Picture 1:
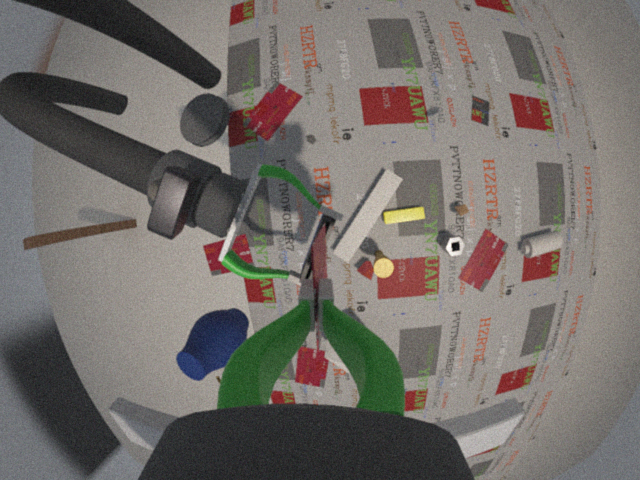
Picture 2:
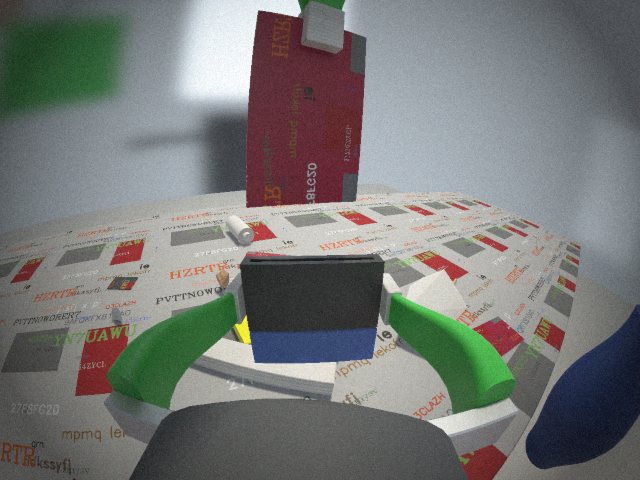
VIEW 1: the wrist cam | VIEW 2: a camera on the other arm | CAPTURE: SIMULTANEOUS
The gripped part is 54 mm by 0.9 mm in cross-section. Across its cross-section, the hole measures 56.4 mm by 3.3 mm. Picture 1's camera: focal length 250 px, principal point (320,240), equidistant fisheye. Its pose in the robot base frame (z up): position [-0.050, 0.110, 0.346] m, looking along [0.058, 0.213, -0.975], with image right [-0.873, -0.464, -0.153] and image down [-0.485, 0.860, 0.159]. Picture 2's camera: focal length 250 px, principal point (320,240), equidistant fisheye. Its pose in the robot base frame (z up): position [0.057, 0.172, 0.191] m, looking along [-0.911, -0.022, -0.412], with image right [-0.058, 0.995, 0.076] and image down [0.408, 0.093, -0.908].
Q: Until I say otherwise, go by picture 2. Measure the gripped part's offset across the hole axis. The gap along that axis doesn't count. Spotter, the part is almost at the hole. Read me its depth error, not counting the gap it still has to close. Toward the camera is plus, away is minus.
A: -6.3 mm

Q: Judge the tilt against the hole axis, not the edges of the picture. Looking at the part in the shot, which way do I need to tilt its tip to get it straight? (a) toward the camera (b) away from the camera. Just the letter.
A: a

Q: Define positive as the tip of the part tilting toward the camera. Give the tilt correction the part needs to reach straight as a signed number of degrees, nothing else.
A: 5

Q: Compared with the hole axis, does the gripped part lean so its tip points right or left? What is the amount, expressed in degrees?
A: Left, 3 deg

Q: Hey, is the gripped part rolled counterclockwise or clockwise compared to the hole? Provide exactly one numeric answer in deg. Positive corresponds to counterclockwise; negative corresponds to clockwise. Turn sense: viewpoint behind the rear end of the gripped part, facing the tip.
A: 24

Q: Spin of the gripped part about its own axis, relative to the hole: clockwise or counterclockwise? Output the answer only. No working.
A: Counterclockwise

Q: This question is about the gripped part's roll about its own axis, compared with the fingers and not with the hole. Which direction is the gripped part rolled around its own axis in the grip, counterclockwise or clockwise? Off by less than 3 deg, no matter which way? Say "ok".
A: ok
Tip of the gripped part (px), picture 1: (326,258)
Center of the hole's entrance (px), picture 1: (317,252)
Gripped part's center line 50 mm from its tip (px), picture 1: (321,279)
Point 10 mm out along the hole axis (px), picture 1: (317,254)
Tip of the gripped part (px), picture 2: (306,203)
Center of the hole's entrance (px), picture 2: (312,259)
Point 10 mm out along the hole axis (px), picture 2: (312,237)
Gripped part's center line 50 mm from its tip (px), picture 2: (312,92)
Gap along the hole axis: 24.2 mm
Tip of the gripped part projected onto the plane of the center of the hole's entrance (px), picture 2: (306,254)
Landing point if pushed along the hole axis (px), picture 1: (324,251)

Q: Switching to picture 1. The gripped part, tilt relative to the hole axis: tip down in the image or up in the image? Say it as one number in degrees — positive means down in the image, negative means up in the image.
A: -1

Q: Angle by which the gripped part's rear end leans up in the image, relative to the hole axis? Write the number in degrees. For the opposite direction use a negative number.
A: -1
